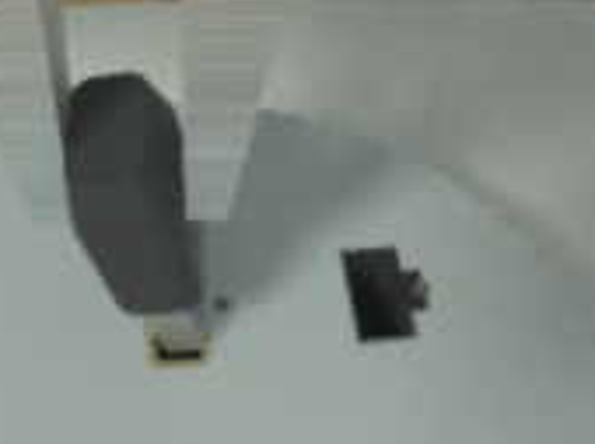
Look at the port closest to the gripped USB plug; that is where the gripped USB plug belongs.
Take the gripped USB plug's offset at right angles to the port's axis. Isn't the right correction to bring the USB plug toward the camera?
Yes
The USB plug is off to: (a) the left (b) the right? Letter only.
b
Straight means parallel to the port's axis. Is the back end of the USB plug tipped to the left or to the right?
left
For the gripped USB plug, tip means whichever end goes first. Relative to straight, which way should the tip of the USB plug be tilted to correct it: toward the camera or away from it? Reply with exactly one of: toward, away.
toward
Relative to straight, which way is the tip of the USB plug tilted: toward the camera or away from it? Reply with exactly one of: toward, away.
away
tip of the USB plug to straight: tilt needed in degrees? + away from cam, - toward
-2°
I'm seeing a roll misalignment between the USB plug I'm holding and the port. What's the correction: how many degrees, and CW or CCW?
7° CCW
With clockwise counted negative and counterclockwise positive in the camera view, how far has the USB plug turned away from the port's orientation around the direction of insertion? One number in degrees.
-7°
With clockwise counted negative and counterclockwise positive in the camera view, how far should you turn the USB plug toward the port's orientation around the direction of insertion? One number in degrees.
+7°
